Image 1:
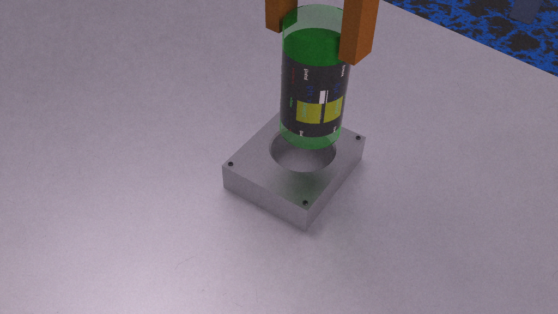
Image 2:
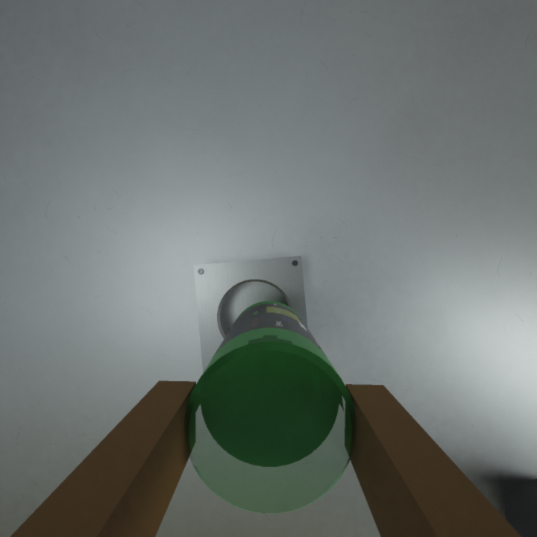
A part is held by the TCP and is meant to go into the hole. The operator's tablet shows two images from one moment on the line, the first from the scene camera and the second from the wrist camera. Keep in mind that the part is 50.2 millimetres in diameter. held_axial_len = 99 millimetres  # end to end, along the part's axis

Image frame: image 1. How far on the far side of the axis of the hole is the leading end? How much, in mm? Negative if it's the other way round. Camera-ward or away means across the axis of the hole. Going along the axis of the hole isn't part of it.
-12.5
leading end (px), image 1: (309, 129)
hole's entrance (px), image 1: (302, 147)
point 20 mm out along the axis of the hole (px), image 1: (303, 130)
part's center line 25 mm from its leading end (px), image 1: (311, 106)
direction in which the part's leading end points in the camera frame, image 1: [-0.02, 0.71, 0.71]
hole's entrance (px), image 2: (255, 317)
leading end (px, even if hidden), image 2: (268, 338)
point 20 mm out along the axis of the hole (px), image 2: (253, 322)
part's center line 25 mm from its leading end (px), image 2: (269, 349)
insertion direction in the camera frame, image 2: [0.00, 0.00, 1.00]
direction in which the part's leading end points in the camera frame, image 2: [0.00, 0.00, 1.00]
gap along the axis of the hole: 32.5 mm
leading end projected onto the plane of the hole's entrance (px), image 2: (268, 327)
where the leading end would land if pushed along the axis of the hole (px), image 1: (307, 157)
